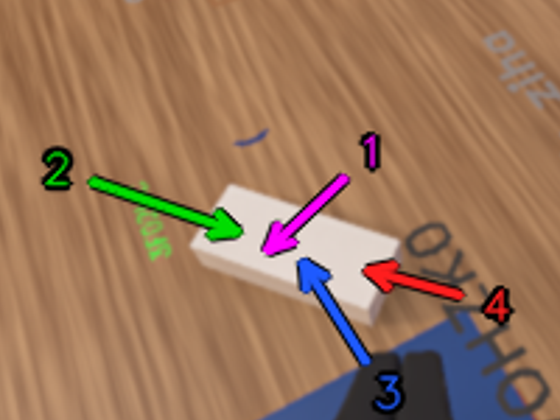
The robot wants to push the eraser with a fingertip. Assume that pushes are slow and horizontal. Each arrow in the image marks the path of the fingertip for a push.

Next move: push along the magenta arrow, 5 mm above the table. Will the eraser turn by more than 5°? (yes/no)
yes
